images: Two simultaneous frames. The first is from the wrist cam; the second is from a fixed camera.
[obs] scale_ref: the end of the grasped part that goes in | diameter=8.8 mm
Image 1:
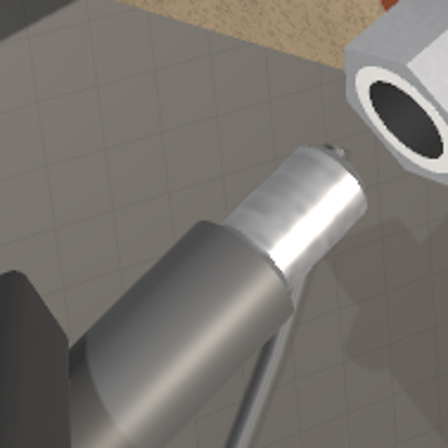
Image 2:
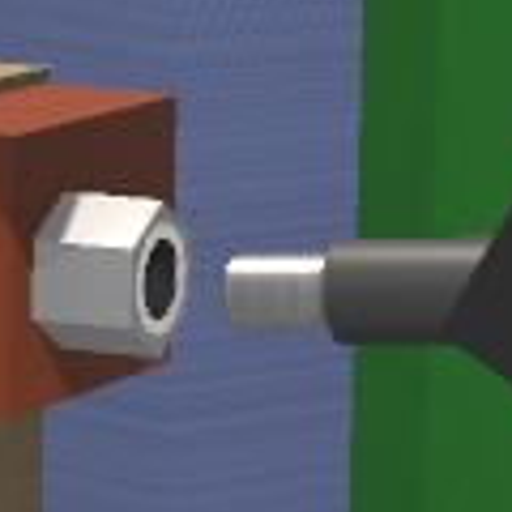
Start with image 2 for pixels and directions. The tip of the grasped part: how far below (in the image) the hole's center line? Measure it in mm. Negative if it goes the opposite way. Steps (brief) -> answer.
Tip at (228, 292), hole at (160, 279)
Gap along the axis ≈ 8.5 mm
Pushed straight in, it lands at (160, 285)
Its miss has a component of 6.4 px toward the bottom of the picture
Scale that way ≈ 8.66 px/mm
Offset = 6.4 / 8.66 = 0.7 mm
Answer: 0.7
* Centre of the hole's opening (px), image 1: (405, 120)
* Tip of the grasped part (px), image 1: (339, 172)
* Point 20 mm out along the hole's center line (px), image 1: (256, 249)
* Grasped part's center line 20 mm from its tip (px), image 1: (199, 313)
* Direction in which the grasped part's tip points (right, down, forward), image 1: [0.71, -0.64, 0.30]
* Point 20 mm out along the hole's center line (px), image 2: (322, 294)
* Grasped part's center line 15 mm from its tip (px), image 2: (351, 292)
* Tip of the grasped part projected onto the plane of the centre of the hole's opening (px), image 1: (400, 118)
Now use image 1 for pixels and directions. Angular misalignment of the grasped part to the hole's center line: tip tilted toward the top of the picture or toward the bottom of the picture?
Up
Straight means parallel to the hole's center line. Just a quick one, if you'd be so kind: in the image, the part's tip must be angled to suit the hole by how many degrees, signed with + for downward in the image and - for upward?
+4°
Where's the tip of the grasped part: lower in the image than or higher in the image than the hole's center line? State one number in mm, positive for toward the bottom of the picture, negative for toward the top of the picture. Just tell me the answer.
-0.4
